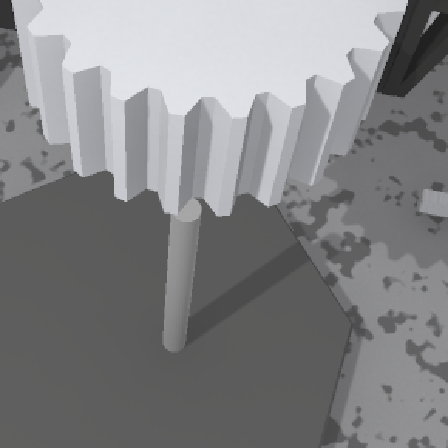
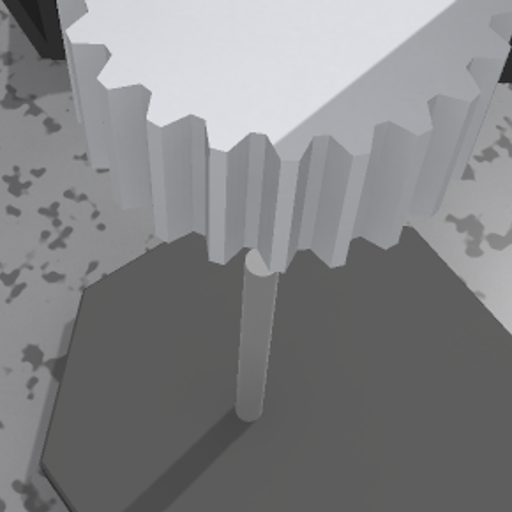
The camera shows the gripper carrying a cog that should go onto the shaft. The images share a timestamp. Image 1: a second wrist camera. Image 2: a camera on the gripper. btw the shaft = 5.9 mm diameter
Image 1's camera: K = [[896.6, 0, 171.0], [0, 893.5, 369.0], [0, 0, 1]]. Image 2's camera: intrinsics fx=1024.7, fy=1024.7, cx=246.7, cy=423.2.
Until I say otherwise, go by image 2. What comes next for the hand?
It's lined up and straight, so push it straight on.
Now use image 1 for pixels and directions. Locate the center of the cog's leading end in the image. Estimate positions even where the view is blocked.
(199, 68)
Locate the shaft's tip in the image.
(186, 209)
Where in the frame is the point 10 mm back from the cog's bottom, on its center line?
(203, 20)
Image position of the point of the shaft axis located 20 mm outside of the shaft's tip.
(192, 145)
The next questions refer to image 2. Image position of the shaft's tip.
(262, 261)
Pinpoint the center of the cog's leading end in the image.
(277, 100)
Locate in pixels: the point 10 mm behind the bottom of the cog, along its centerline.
(282, 45)
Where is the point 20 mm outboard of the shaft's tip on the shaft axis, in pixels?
(269, 190)
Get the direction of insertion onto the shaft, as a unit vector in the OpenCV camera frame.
[-0.04, 0.39, 0.92]
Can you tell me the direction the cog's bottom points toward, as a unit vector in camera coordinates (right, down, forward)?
[-0.04, 0.39, 0.92]
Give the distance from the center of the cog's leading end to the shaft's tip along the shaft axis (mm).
40
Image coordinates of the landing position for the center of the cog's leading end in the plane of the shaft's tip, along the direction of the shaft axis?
(262, 259)
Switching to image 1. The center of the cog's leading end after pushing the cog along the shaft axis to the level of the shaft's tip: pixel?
(186, 210)
